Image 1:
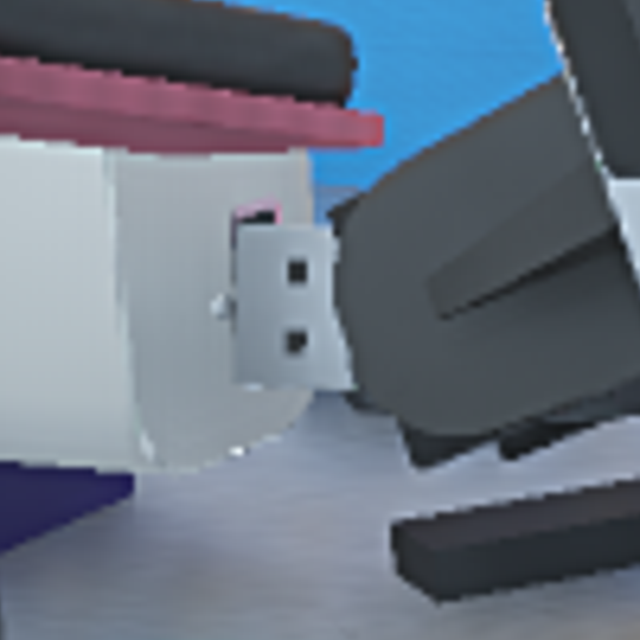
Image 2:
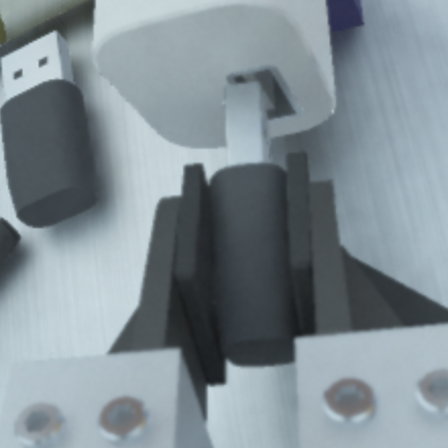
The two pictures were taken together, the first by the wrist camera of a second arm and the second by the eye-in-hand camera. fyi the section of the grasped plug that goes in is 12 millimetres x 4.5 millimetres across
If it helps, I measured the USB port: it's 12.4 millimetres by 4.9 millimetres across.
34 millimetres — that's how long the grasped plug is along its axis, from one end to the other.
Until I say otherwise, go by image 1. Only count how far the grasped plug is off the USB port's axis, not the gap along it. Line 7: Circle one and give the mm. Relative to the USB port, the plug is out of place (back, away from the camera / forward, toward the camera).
Forward, toward the camera, 3 mm
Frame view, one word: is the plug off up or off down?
down
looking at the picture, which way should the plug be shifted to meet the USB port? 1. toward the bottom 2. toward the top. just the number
2
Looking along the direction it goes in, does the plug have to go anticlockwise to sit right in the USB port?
Yes
